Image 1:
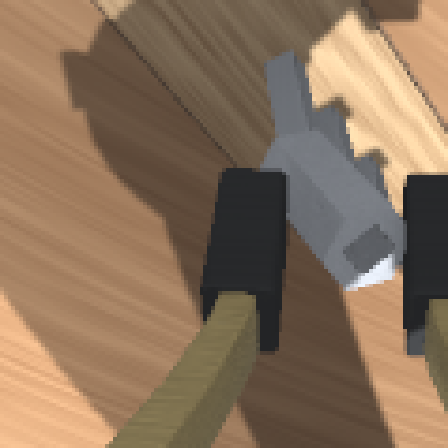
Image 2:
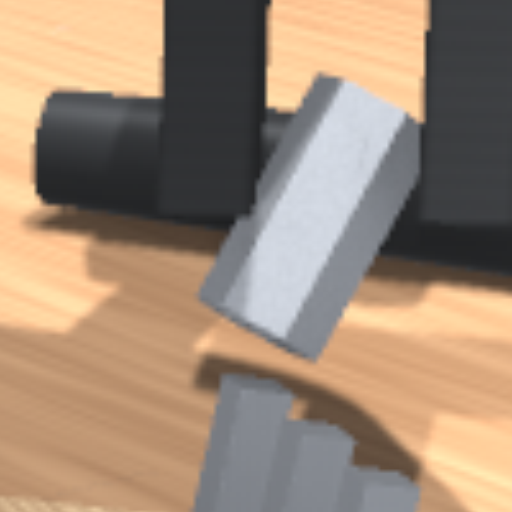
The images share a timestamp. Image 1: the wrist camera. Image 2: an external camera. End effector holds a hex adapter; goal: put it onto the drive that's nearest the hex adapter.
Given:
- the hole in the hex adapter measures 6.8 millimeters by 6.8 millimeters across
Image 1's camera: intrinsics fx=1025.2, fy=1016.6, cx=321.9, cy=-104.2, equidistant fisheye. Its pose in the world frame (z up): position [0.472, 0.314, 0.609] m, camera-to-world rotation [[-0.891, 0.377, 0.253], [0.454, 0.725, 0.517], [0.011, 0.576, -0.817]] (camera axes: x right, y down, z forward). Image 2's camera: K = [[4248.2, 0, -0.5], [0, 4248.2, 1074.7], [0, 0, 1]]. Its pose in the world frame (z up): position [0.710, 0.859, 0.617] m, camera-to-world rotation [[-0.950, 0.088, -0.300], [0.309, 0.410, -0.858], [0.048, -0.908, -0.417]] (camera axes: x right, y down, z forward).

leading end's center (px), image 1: (297, 166)
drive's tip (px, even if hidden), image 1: (304, 163)
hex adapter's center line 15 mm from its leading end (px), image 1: (333, 209)
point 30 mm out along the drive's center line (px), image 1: (332, 297)
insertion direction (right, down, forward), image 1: [-0.15, -0.51, 0.85]
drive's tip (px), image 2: (258, 384)
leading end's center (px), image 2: (255, 331)
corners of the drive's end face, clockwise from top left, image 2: (221, 373), (274, 379), (295, 395), (242, 388)
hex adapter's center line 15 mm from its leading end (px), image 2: (321, 209)
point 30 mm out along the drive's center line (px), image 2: (320, 112)
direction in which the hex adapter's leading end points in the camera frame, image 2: [-0.48, 0.87, 0.12]
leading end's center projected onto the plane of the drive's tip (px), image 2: (245, 372)
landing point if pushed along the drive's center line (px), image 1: (293, 146)
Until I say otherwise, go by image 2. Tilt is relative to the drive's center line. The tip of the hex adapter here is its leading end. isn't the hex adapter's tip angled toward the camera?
yes
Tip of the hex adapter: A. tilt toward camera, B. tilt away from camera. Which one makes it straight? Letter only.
B
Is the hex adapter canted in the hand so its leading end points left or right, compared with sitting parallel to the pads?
left
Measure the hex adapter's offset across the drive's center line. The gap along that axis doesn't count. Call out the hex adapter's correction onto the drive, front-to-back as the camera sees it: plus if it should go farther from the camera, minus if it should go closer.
-4.6 mm
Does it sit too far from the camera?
Yes.
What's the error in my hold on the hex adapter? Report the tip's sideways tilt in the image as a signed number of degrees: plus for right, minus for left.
-16°
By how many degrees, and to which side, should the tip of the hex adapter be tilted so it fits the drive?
16° to the right
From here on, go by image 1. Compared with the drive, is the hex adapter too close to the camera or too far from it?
Too close
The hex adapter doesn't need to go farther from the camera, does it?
Yes, it does.
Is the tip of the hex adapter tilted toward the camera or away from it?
away
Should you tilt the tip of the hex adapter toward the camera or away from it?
toward
